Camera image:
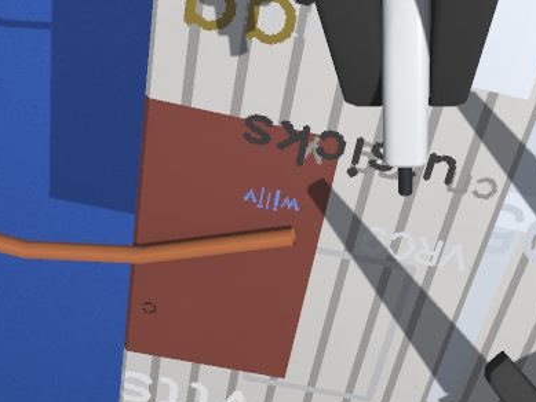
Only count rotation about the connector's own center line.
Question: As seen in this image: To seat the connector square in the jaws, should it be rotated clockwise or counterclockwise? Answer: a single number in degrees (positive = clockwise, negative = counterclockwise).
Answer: 0

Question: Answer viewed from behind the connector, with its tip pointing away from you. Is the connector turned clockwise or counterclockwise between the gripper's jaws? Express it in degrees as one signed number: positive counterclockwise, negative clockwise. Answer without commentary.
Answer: 0
